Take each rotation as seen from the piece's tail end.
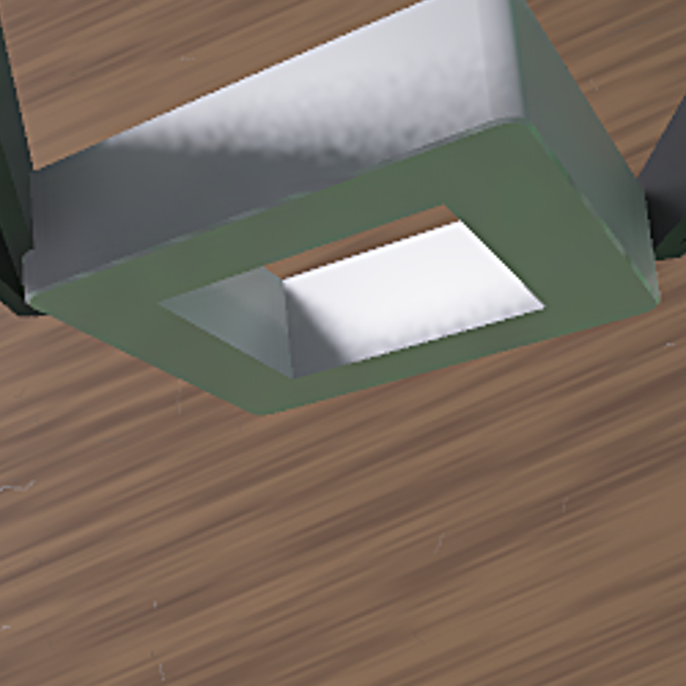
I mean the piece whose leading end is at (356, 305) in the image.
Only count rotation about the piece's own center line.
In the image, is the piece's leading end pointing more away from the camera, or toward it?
Toward
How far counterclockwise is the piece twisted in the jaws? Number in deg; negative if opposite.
-31
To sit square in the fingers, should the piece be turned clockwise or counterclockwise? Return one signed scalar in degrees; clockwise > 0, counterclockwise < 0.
-31
